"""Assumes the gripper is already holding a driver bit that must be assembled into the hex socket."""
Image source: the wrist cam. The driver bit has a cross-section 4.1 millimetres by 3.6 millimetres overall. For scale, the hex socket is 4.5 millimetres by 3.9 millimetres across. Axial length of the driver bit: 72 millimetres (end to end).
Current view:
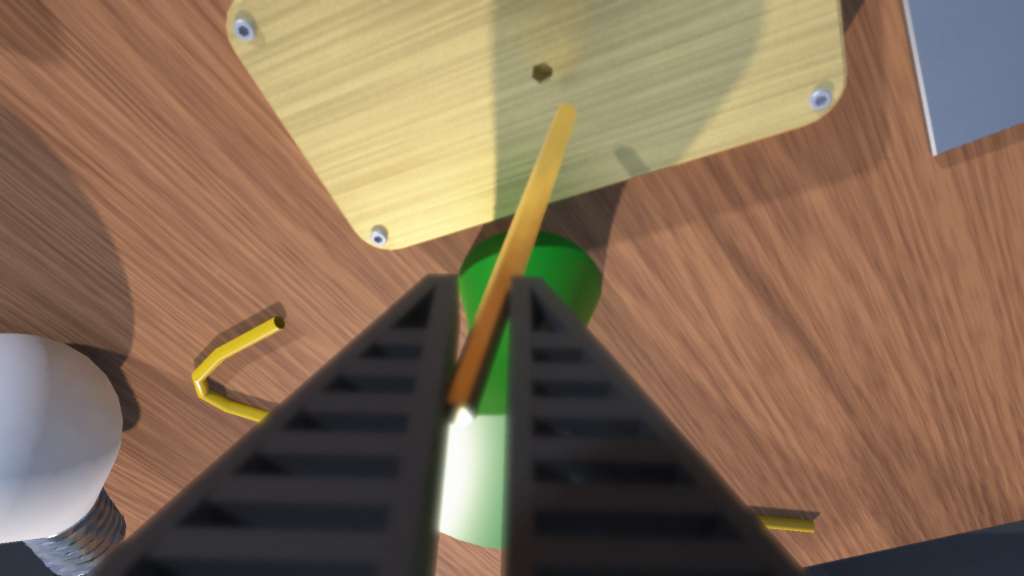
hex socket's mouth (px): [542, 73]
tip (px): [566, 112]
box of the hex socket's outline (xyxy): [532, 62, 553, 83]
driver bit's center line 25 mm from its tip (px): [541, 183]
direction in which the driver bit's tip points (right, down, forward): [0.23, -0.64, 0.73]
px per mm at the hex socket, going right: 5.2
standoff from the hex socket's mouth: 8.7 mm
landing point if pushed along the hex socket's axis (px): [567, 93]
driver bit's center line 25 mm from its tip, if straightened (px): [565, 181]

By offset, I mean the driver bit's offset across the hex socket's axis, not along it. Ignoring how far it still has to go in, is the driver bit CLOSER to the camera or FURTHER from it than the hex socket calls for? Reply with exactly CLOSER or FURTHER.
FURTHER

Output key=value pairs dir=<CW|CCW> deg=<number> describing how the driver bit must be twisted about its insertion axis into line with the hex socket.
dir=CCW deg=23

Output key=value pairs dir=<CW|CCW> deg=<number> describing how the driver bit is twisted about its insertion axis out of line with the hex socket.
dir=CW deg=23

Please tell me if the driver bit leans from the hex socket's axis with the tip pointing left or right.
right

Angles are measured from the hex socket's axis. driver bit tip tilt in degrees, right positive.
9

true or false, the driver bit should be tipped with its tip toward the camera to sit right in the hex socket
false

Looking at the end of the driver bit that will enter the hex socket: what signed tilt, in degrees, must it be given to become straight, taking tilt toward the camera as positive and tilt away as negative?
-2°
